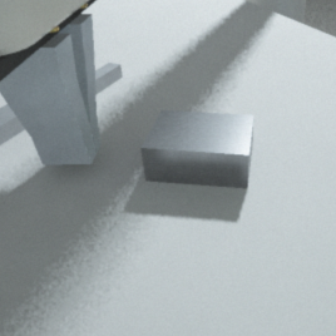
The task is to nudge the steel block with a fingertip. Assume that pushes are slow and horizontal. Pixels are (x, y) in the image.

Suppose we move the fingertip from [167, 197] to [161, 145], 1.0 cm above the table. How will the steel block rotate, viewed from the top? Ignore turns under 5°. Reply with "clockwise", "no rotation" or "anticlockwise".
clockwise
